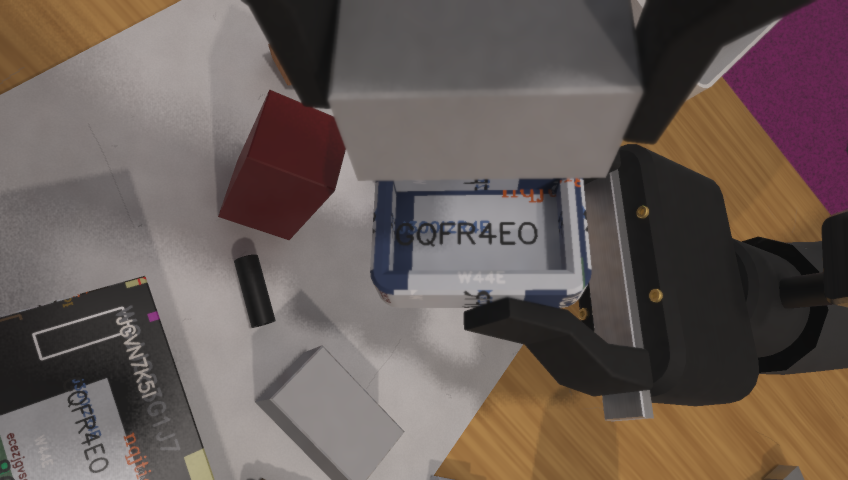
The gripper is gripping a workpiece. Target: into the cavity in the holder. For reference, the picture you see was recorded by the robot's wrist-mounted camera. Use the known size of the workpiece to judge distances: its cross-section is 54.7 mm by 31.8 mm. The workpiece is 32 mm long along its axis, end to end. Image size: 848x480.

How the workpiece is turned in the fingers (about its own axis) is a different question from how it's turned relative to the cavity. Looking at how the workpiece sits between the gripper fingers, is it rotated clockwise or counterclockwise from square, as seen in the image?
Counterclockwise

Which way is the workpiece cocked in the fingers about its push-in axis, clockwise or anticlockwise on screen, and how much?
anticlockwise, 9°
